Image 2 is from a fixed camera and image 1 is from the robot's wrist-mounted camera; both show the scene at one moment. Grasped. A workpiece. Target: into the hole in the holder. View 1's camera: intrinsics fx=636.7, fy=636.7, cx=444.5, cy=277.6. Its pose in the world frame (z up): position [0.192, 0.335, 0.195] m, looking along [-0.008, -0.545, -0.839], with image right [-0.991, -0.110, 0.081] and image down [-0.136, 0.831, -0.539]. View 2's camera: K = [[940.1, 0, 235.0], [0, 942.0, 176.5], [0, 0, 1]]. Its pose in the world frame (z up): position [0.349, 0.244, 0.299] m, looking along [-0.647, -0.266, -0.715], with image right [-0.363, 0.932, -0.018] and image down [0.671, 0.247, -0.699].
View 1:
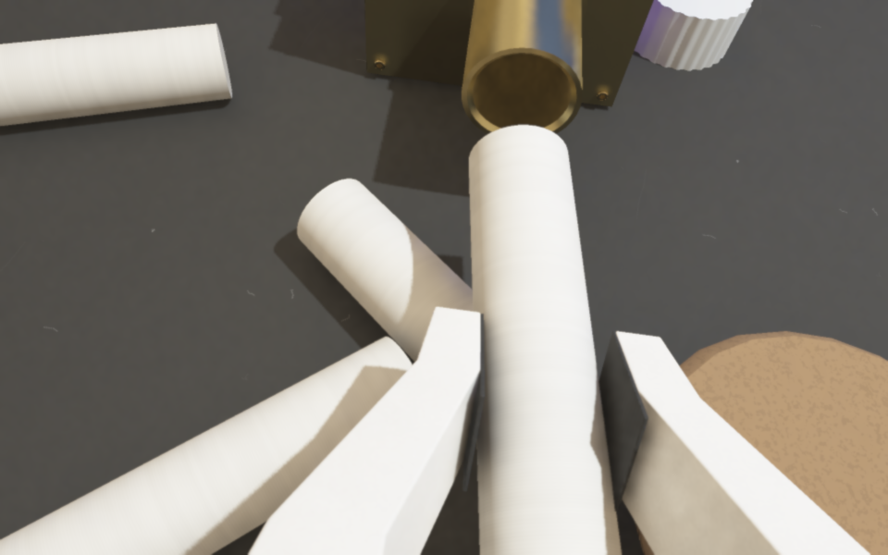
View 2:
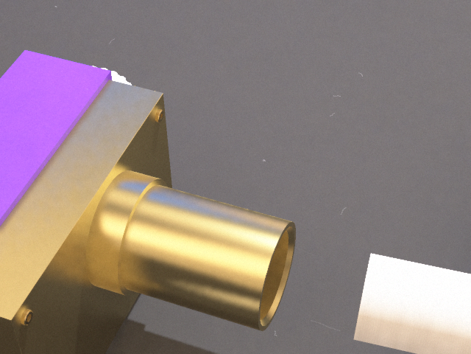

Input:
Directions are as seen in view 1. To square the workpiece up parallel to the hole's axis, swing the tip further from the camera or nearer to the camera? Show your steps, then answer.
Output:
Tip at (518, 160)
50 mm back along its center line: (531, 329)
If it were straight, that would be at (507, 323)
The difference has a component of 5.6 px further from the camera
At about 2.17 px/mm, that's 5.6 / 2.17 = 2.6 mm
Its back end leans asin(2.6 / 50) = 3° that way, so its tip points nearer to the camera
So: Further
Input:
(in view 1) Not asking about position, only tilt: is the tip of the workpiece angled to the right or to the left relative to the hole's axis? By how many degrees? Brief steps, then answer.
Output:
Tip at (518, 160)
50 mm back along its center line: (531, 329)
If it were straight, that would be at (507, 323)
The difference has a component of 24.6 px to the right
At about 4.46 px/mm, that's 24.6 / 4.46 = 5.5 mm
Its back end leans asin(5.5 / 50) = 6° that way, so its tip points to the left
So: Left, 6 deg
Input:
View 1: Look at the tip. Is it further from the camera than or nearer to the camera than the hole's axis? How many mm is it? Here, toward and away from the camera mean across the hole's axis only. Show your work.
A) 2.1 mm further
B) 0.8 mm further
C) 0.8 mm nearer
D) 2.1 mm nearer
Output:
View 1: tip at (518, 160), hole at (521, 98)
View 2: tip at (362, 296), hole at (277, 276)
Let g be the gap along the axis, d the offset away from view 1's camera, and s the offset to the right in view 1
s ≈ 0.3 mm
In view 1 it looks 15.9 mm out along the axis: 0.65 g + 0.76 d = 15.9
In view 2 it looks 26.1 mm out along the axis: 0.98 g + 0.17 d + 0.1 s = 26.1
Solving: g = 27.0 mm, d = -2.1 mm
So: D
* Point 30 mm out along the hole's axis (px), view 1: (516, 174)
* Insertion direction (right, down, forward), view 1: [0.11, -0.83, 0.54]
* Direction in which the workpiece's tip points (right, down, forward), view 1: [0.00, -0.86, 0.51]
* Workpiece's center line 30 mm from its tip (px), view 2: (462, 318)
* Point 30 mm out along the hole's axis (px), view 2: (371, 303)
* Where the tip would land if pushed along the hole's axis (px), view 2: (277, 271)
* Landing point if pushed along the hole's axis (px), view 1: (522, 92)
